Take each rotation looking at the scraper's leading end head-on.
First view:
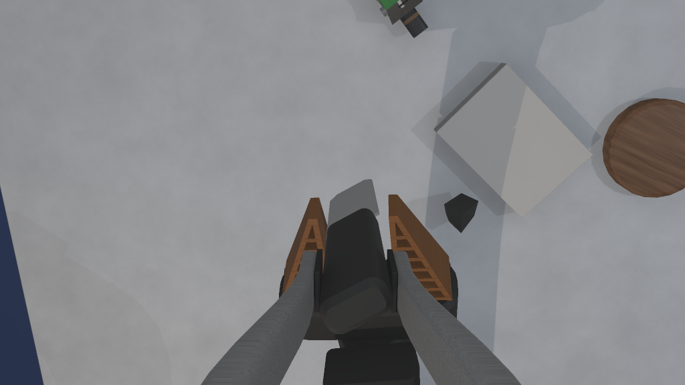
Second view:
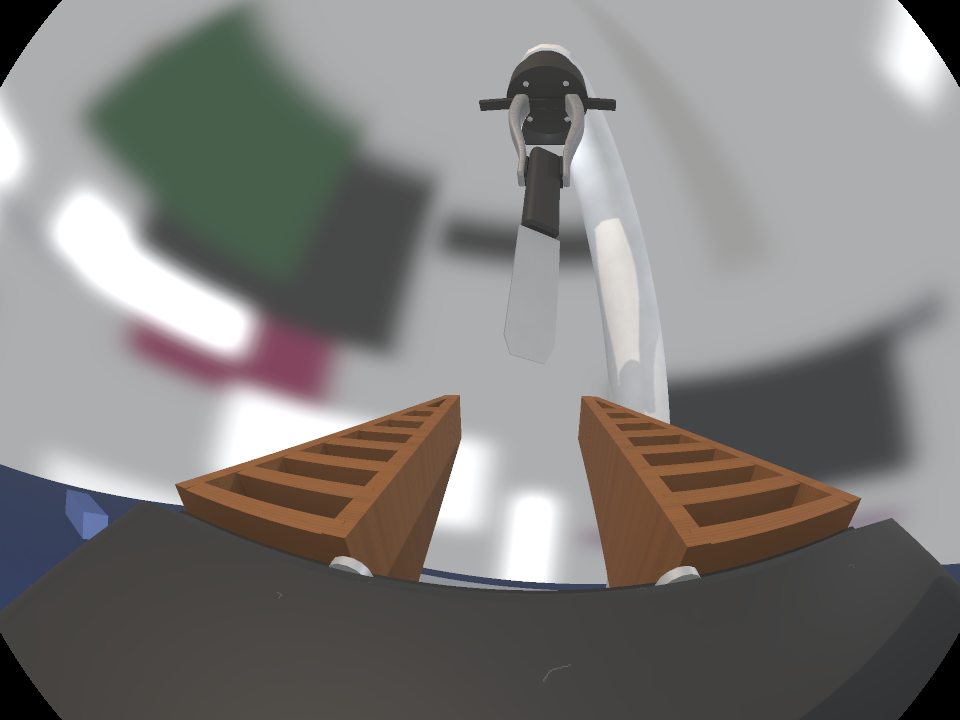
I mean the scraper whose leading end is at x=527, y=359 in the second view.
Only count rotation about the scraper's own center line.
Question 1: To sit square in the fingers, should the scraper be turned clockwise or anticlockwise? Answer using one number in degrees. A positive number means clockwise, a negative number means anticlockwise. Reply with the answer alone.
-29.2
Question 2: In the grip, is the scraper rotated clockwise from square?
Yes
